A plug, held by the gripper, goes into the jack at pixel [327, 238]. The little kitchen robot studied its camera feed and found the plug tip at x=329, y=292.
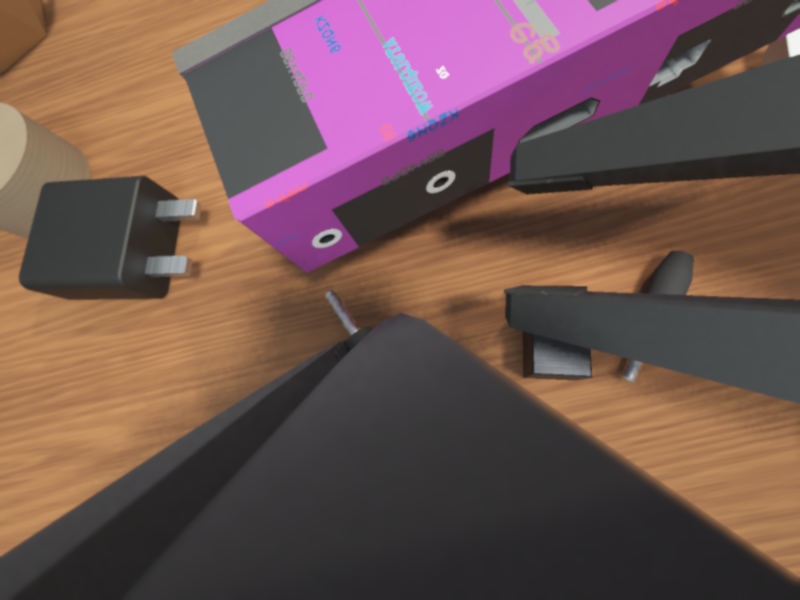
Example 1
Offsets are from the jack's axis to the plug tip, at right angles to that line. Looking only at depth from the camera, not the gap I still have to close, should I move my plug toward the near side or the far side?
Toward the near side.
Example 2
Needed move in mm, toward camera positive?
32 mm
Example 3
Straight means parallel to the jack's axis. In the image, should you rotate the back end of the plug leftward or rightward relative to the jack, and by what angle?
Leftward, 9.9°
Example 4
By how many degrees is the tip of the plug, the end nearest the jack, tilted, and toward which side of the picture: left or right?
9.9° to the left
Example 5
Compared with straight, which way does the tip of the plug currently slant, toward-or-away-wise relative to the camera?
Away from the camera
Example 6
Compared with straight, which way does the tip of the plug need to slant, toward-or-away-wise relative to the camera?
Toward the camera
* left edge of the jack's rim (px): x=318, y=241
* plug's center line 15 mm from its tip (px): x=352, y=329
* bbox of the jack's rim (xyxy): [318, 233, 335, 243]
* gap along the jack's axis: 1 mm
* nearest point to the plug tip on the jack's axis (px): x=329, y=243
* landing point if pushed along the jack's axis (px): x=327, y=289
